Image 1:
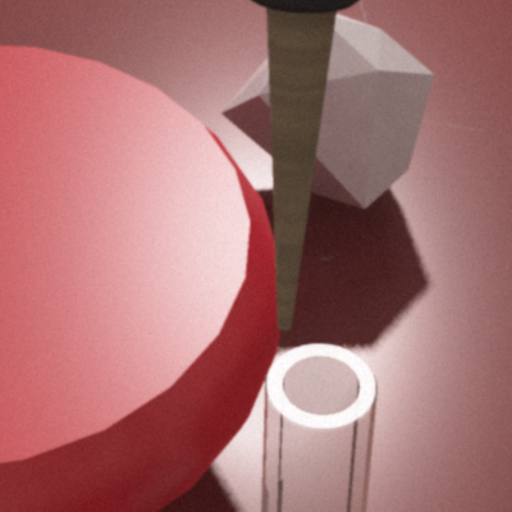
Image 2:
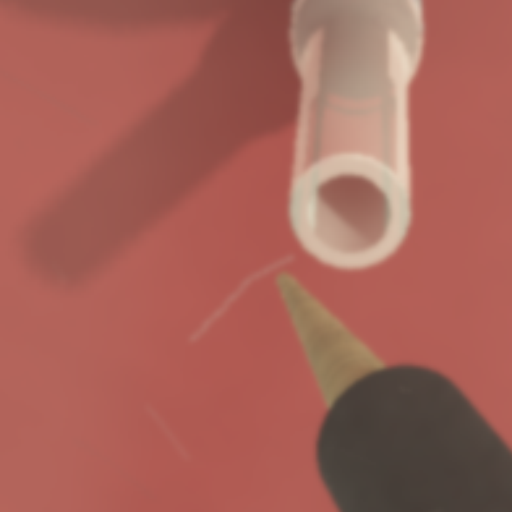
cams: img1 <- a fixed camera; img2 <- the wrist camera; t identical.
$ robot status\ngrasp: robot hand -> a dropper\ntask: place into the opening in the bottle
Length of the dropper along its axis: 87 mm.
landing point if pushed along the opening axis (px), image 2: (291, 206)
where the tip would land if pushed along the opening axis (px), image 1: (281, 413)
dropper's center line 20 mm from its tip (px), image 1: (291, 199)
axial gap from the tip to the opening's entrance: 0.0196 m
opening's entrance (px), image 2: (349, 214)
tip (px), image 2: (284, 280)
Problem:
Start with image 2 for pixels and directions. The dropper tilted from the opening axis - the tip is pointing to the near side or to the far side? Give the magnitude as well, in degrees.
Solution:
14 degrees to the far side
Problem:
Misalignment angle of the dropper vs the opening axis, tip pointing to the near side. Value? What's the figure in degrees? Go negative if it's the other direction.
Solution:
-14
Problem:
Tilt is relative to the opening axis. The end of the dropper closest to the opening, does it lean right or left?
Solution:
It leans left.
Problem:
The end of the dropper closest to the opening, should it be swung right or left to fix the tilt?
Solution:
It should be swung right.
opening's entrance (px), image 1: (321, 385)
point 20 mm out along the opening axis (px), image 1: (326, 296)
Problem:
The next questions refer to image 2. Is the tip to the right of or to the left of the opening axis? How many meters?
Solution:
0.0084 m left
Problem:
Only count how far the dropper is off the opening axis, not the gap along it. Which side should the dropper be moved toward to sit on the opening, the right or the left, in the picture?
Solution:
right
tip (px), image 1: (284, 326)
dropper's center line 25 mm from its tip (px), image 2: (331, 349)
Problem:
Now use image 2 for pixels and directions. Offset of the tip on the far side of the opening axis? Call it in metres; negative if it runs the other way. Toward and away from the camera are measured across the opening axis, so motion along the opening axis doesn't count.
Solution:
-0.0003
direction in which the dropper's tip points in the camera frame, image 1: [-0.03, 0.92, 0.39]
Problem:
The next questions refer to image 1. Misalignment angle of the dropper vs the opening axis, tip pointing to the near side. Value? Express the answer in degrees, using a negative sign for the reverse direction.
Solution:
20
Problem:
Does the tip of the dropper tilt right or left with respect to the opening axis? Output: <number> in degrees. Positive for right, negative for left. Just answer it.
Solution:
0
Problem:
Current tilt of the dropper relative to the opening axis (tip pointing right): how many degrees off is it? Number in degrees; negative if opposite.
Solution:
0
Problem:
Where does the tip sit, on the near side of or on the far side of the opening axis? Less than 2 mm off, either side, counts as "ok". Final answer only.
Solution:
near side
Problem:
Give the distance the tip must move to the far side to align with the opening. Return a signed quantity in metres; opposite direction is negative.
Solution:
0.0060
